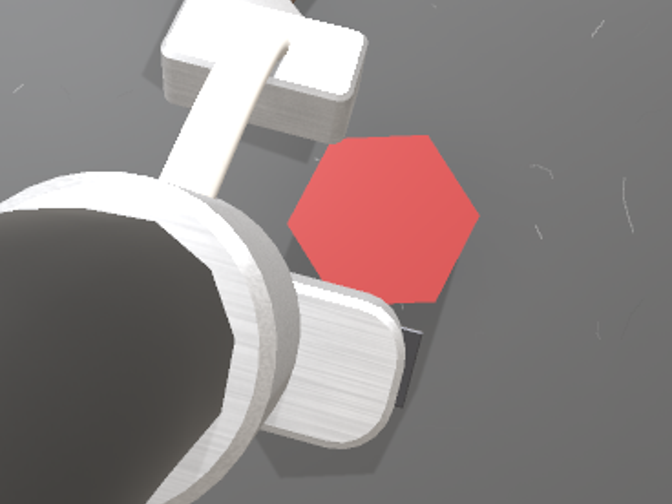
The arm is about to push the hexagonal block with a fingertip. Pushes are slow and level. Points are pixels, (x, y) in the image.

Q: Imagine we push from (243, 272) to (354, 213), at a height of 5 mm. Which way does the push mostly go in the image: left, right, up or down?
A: right

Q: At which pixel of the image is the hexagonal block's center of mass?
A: (383, 221)

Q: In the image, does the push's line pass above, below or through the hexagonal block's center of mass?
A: Above it

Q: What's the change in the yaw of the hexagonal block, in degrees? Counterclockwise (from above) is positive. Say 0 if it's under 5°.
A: -9
